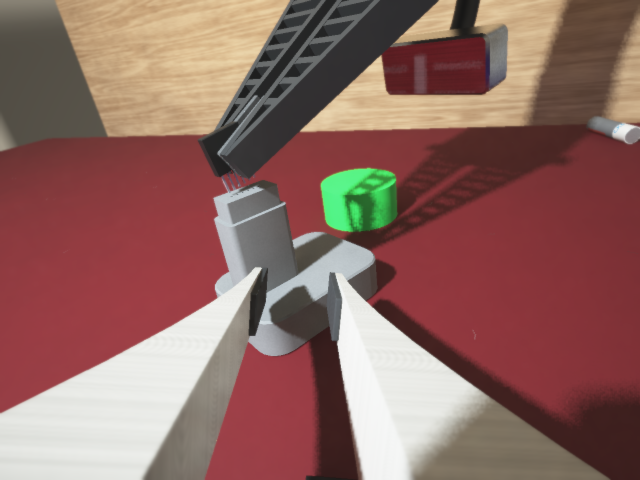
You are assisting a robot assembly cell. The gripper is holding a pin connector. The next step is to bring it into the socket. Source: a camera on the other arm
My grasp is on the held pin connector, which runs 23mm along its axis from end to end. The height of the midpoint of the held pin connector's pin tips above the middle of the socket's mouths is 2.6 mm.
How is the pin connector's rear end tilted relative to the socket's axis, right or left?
Left
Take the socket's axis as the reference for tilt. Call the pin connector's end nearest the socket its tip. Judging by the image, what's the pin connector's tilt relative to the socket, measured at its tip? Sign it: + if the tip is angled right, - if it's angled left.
10°
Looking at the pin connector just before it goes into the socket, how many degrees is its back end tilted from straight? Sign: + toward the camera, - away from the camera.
+3°
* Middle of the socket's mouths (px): (245, 191)
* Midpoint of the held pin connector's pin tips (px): (242, 184)
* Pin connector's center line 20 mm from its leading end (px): (221, 137)
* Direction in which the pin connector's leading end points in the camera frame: [0.28, 0.80, 0.54]
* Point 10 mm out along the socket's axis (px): (240, 167)
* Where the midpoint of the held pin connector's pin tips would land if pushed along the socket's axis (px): (243, 190)
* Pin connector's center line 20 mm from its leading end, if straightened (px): (230, 134)
